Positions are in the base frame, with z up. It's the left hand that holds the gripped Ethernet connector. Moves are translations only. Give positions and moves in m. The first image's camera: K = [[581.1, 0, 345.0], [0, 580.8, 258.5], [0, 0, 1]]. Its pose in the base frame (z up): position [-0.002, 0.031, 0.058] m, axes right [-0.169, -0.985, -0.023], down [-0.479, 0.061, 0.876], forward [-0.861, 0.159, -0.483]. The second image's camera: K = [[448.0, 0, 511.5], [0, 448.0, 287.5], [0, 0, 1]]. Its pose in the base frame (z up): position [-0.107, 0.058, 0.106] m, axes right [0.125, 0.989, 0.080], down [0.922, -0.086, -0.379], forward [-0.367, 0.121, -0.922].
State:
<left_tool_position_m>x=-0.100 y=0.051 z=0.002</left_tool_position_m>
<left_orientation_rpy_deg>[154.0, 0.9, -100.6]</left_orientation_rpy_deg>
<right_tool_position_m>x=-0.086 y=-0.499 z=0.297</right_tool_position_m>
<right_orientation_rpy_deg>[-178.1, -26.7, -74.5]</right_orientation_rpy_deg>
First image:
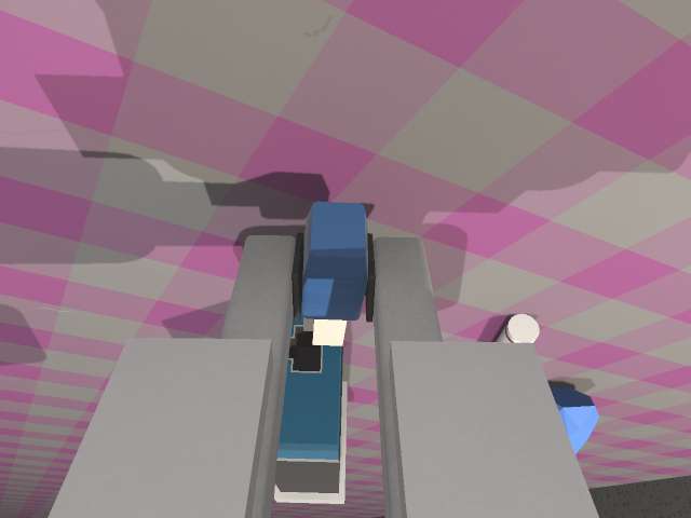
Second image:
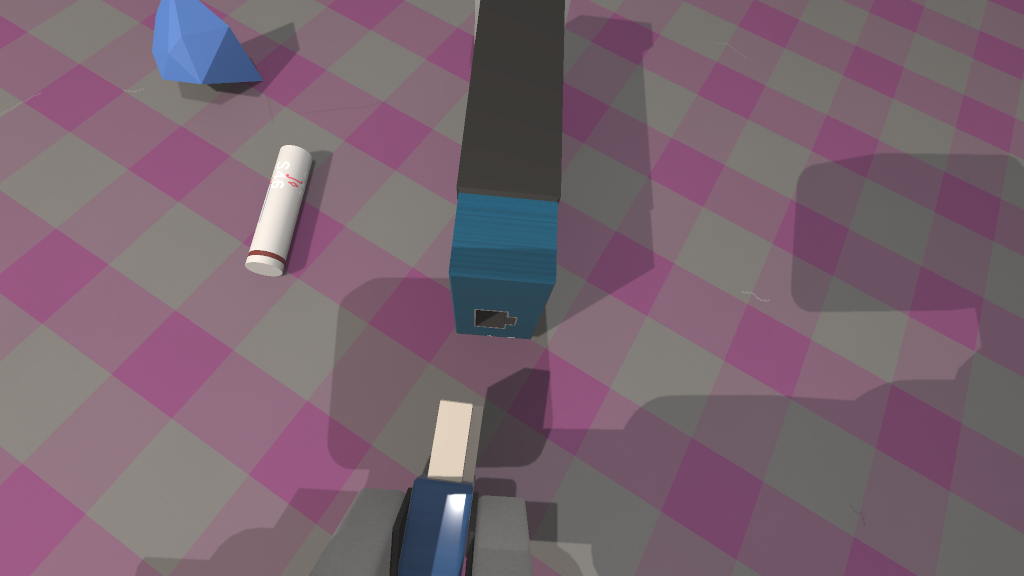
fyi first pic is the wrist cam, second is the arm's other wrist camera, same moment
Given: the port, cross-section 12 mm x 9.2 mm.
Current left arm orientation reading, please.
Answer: [154.0, 0.9, -100.6]
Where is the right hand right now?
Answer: x=-0.086 y=-0.499 z=0.297
